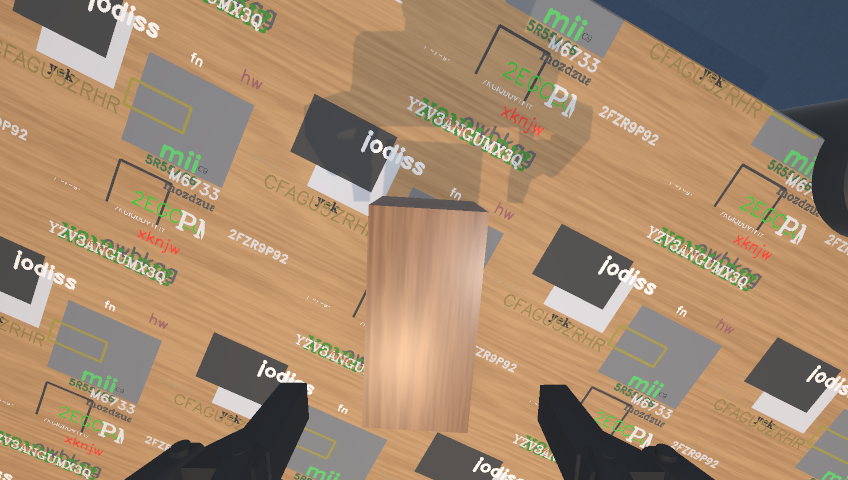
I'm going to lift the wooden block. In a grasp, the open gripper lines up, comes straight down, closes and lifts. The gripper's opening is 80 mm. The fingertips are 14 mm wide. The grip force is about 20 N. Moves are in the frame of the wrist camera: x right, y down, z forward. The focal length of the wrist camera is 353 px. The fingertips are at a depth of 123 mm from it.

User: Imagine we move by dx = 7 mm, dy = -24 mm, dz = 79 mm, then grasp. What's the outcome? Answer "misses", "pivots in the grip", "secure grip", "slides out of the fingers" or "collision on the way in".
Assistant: secure grip
